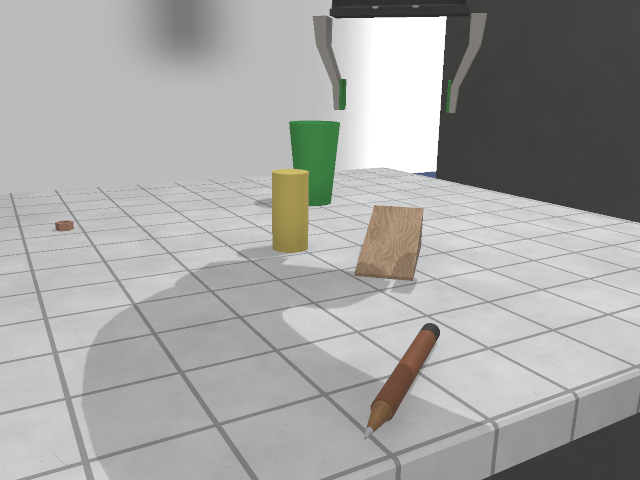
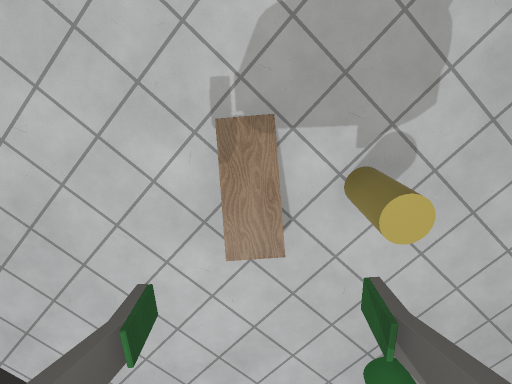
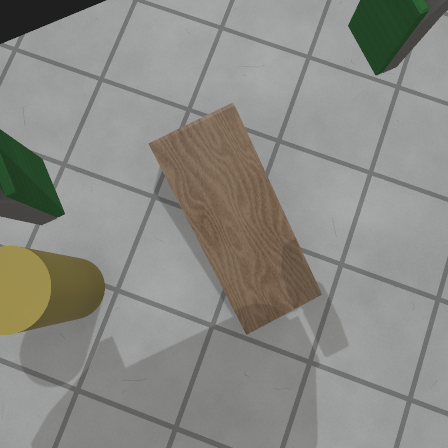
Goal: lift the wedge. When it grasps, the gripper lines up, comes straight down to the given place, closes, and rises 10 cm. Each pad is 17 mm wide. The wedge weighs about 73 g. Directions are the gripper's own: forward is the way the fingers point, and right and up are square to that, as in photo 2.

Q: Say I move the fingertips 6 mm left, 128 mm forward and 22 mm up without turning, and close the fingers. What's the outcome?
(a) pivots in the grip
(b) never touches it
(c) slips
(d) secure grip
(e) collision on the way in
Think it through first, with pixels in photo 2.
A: Open fingertips: [196, 179] and [304, 175]
Their height above the table: 8 mm
Way in: clear.
The fingers overlap it by 15 mm from their tips.
Width at the pads: 49 mm
Once gripped, the pads press on it head-on.
Weight: about 73 g
Center of mass: [252, 202], 22 mm horizontally from the middle of where it's gripped
The pads can hold that.
Answer: d
